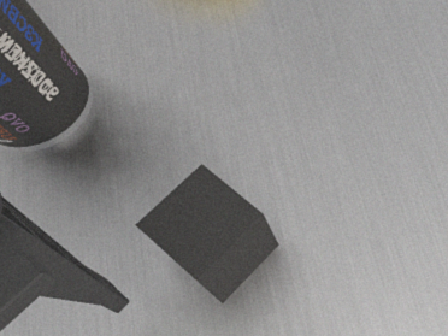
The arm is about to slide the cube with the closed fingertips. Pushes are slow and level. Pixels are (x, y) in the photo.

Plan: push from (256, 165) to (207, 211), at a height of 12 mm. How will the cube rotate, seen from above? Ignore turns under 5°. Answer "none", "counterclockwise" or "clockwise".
counterclockwise
